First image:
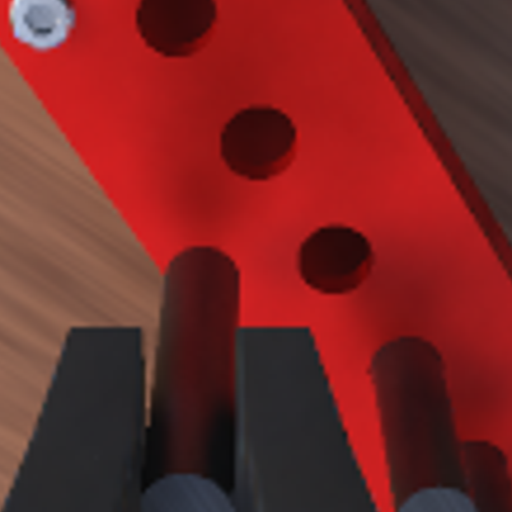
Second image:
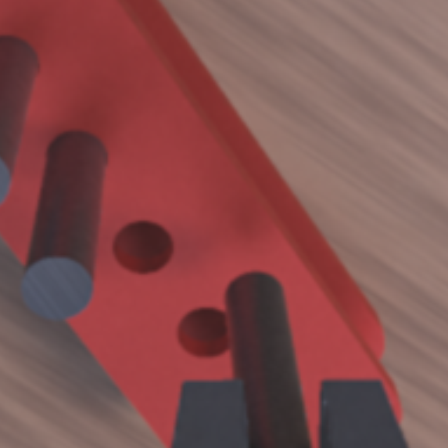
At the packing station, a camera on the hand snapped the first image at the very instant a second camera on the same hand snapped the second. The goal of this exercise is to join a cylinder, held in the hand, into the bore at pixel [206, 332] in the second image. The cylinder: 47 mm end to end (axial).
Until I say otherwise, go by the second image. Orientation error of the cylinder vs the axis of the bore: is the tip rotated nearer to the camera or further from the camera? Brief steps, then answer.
Tip at (254,297)
20 mm back along its center line: (270,403)
If it were straight, that would be at (264,397)
The difference has a component of 7.2 px further from the camera
At about 7.43 px/mm, that's 7.2 / 7.43 = 1.0 mm
Its back end leans asin(1.0 / 20) = 3° that way, so its tip points nearer to the camera
So: nearer

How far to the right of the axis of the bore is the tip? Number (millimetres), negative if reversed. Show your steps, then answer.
Tip at (254,297), bore at (206,332)
Gap along the axis ≈ 8.9 mm
Pushed straight in, it lands at (251,259)
Its miss has a component of 49.0 px to the right
Scale that way ≈ 7.42 px/mm
Offset = 49.0 / 7.42 = 6.6 mm
So: 6.6

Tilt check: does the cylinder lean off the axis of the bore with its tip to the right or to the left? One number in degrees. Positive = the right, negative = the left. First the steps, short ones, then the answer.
Tip at (254,297)
20 mm back along its center line: (270,403)
If it were straight, that would be at (264,397)
The difference has a component of 5.7 px to the right
At about 8.81 px/mm, that's 5.7 / 8.81 = 0.6 mm
Its back end leans asin(0.6 / 20) = 2° that way, so its tip points to the left
So: -2

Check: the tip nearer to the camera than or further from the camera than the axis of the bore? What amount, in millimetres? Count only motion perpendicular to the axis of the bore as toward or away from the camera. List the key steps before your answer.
The second image: tip at (254,297), bore at (206,332)
The first image: tip at (202,281), bore at (259,143)
Let g be the gap along the axis, d the offset away from the second image's camera, and s the offset to the right in the second image
s ≈ 6.6 mm
In the second image it looks -4.1 mm out along the axis: 0.57 g + 0.82 d - 0.02 s = -4.1
In the first image it looks 13.3 mm out along the axis: 0.38 g - 0.92 d - 0.03 s = 13.3
Solving: g = 8.9 mm, d = -11.0 mm
So: nearer, 11.0 mm

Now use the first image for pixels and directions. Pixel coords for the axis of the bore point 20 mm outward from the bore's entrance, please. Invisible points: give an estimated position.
(265,225)

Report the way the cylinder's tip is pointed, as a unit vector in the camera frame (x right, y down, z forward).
[0.05, -0.50, 0.87]

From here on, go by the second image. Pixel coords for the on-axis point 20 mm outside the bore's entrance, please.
(209,429)

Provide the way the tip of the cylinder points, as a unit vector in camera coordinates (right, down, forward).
[-0.05, -0.35, 0.94]

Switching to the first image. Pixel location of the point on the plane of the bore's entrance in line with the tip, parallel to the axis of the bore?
(201,244)
